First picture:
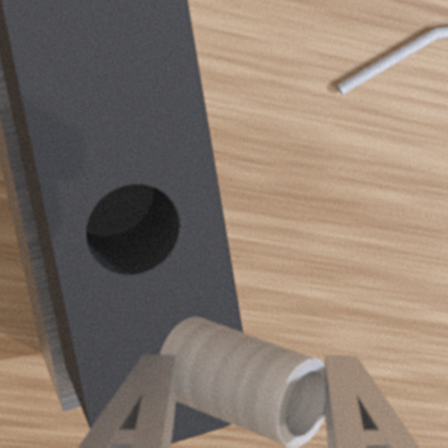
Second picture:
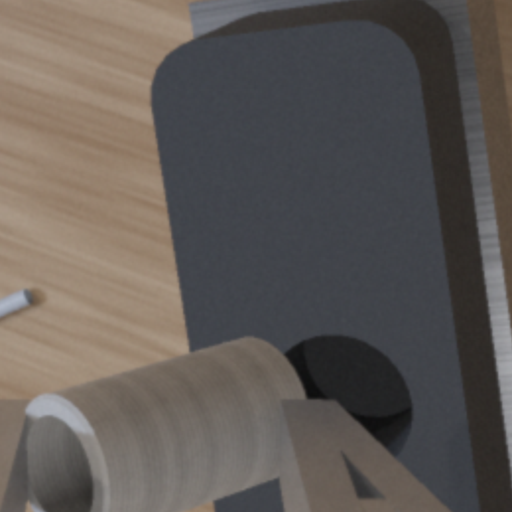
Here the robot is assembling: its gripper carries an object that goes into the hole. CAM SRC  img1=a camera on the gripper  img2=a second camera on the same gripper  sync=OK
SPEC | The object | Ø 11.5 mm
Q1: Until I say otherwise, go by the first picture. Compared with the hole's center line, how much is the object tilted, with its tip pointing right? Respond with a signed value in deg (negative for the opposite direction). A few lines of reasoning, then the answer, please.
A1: Tip at (186, 358)
20 mm back along its center line: (302, 402)
If it were straight, that would be at (228, 427)
The difference has a component of 82.9 px right
At about 7.7 px/mm, that's 82.9 / 7.7 = 10.8 mm
Its tail end leans asin(10.8 / 20) = 33° that way, so its tip points left
Answer: -33
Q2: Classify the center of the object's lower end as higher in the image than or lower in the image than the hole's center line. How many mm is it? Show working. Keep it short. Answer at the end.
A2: Tip at (186, 358), hole at (133, 229)
Gap along the axis ≈ 26.5 mm
Pushed straight in, it lands at (142, 285)
Its miss has a component of 56.9 px toward the bottom of the picture
Scale that way ≈ 6.07 px/mm
Offset = 56.9 / 6.07 = 9.4 mm
Answer: lower, 9.4 mm
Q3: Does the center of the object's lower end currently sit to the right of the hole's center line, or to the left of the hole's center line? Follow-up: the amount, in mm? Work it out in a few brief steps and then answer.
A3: Tip at (186, 358), hole at (133, 229)
Gap along the axis ≈ 26.5 mm
Pushed straight in, it lands at (142, 285)
Its miss has a component of 7.8 px right
Scale that way ≈ 6.38 px/mm
Offset = 7.8 / 6.38 = 1.2 mm
Answer: right, 1.2 mm
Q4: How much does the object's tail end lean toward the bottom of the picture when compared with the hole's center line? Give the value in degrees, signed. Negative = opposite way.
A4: 0
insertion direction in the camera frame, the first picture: [-0.32, -0.22, 0.92]
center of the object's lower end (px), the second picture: (260, 406)
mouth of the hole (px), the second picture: (338, 407)
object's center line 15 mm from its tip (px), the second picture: (117, 452)
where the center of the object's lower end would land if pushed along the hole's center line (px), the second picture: (326, 313)
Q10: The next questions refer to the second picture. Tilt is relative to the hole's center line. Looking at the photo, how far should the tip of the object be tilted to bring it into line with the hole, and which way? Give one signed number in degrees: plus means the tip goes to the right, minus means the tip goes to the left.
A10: -33°
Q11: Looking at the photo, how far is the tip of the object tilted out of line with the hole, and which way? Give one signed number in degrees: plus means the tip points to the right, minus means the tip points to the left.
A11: 33°
